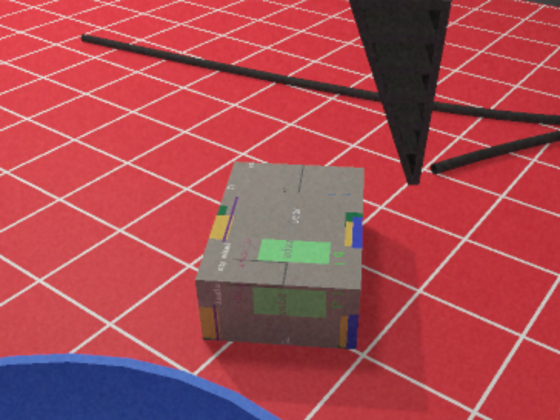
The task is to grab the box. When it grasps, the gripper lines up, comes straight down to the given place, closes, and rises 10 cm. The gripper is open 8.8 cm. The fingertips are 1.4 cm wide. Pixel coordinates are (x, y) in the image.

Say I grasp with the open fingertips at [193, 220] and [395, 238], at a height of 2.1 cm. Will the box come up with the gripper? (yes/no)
yes
